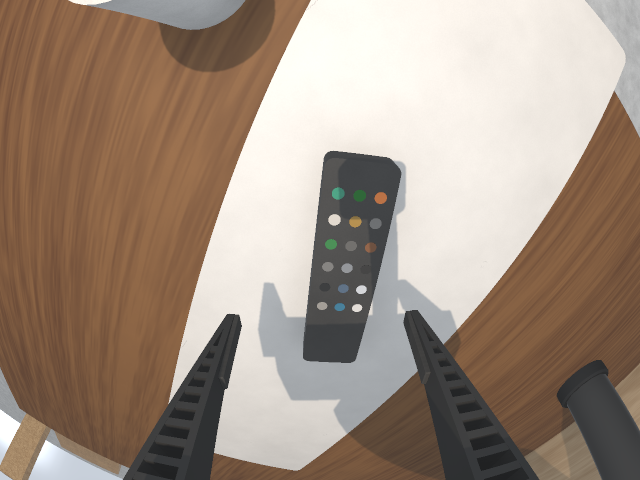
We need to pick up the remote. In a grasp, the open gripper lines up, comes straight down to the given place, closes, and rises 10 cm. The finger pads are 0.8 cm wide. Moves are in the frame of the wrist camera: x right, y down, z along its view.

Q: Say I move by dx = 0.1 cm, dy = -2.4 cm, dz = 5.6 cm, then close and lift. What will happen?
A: It's held firmly, and lifts cleanly.

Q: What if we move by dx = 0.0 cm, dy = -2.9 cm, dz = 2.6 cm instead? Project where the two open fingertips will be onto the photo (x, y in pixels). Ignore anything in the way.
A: [250, 257] and [393, 255]

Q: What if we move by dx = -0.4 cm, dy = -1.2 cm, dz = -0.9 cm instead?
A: [225, 299] and [400, 296]

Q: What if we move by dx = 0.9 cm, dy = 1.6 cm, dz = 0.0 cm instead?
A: [258, 351] and [418, 345]

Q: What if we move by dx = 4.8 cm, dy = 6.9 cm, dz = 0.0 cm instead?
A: [336, 438] and [472, 422]
